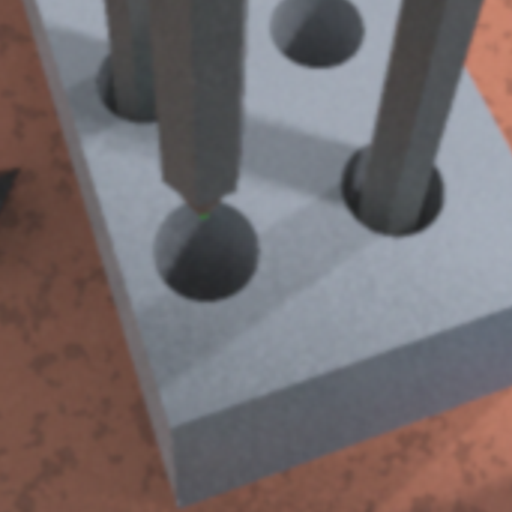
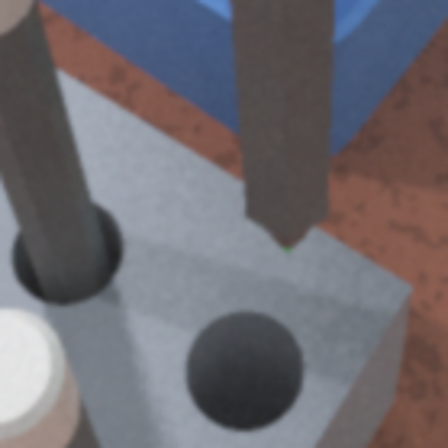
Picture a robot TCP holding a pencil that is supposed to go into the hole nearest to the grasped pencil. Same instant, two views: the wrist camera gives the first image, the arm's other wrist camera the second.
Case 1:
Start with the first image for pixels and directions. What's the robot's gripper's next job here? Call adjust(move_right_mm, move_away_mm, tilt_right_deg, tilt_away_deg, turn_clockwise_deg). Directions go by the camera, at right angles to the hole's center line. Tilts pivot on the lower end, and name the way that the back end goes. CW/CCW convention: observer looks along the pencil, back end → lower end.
adjust(0.4, 7.7, 0, 0, 0)
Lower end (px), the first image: (203, 215)
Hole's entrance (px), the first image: (206, 249)
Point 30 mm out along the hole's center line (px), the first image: (205, 164)
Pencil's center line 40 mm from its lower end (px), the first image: (200, 62)
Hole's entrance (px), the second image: (244, 369)
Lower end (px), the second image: (288, 248)
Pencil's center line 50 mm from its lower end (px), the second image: (284, 32)
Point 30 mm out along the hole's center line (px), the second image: (236, 286)
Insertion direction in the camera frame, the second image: [0.03, 0.62, 0.78]
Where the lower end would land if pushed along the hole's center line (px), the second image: (289, 338)
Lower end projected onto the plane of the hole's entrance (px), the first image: (204, 298)
